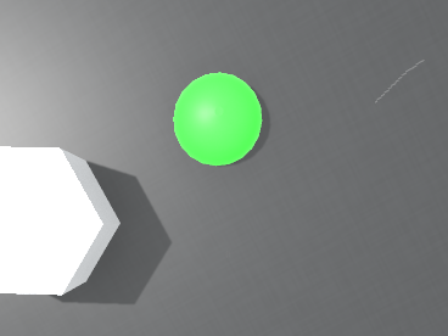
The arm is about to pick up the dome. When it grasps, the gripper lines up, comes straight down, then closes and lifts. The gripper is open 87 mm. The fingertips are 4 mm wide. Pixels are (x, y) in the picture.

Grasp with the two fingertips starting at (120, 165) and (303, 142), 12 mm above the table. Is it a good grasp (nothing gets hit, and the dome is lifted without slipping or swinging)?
No
